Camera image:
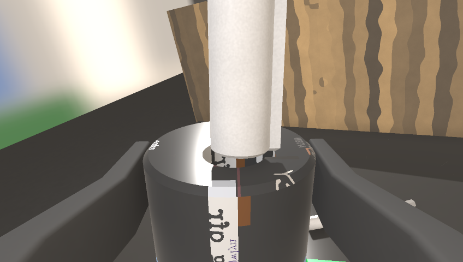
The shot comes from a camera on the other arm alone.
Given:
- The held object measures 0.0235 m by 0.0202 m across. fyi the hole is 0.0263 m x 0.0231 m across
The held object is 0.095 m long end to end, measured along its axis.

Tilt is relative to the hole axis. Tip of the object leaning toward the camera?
Yes

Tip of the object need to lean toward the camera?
No

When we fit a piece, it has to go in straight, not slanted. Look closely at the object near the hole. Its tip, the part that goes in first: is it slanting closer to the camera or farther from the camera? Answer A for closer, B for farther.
A

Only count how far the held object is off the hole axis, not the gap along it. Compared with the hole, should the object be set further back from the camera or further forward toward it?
Further back

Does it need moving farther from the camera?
Yes.

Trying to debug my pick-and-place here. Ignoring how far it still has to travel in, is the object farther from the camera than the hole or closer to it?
Closer

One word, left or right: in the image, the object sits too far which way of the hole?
right

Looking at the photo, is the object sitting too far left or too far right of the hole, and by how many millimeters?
Too far right, 2.2 mm
